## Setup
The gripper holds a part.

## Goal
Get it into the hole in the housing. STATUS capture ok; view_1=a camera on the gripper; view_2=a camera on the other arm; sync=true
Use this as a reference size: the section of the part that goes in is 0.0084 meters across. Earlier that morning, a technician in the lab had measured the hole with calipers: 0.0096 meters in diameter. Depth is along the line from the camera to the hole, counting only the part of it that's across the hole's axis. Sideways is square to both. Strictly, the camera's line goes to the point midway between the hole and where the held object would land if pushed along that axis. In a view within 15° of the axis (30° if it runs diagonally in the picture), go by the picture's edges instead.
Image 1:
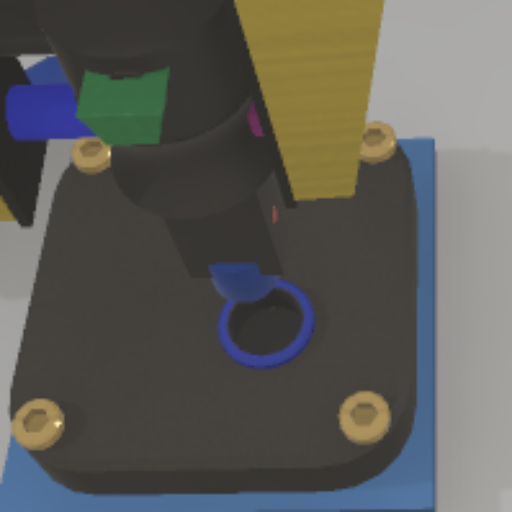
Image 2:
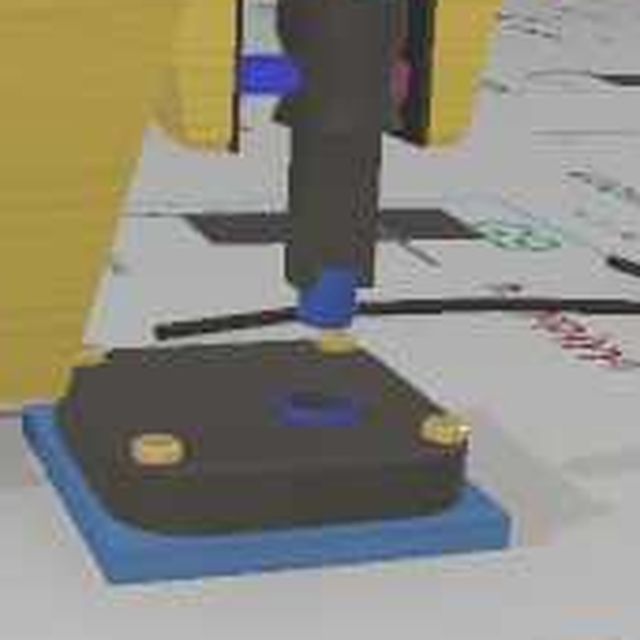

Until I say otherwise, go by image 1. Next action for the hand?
It's lined up and straight, so guide it straight in.
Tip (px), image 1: [248, 276]
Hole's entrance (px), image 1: [265, 320]
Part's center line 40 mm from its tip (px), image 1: [170, 74]
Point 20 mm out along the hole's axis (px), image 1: [234, 241]
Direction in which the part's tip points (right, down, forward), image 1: [0.08, 0.60, 0.80]
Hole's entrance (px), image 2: [320, 400]
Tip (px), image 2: [325, 322]
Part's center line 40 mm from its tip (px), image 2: [340, 36]
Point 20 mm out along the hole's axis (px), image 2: [329, 263]
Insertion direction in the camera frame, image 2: [0.00, 0.96, 0.27]
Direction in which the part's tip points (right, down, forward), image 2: [0.00, 0.96, 0.27]
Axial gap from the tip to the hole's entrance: 11.6 mm
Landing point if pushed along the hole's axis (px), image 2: [320, 400]
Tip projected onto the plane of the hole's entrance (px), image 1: [265, 320]
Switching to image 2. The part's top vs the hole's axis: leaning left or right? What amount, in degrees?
0°
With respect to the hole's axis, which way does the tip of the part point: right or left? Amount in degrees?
0°
